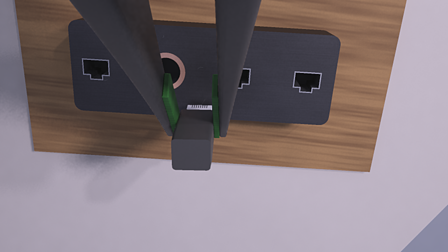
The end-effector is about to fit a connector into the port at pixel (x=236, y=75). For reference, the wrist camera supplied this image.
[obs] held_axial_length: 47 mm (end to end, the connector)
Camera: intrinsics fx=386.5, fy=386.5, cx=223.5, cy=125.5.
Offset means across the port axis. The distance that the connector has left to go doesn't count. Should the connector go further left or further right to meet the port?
right
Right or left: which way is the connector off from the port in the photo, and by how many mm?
Left, 15.1 mm
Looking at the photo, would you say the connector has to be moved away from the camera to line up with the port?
No
